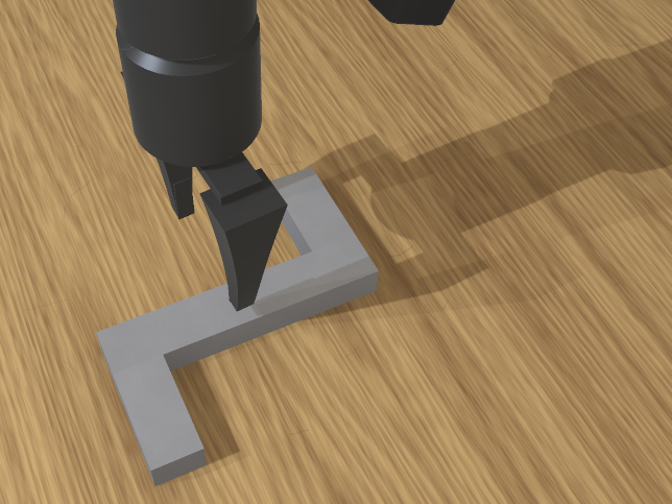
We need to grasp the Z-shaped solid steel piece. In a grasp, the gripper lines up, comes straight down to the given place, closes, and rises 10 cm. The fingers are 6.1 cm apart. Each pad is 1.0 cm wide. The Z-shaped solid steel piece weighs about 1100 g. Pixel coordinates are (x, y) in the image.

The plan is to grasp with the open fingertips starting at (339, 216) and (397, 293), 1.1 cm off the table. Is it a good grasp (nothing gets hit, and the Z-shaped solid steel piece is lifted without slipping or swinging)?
No.
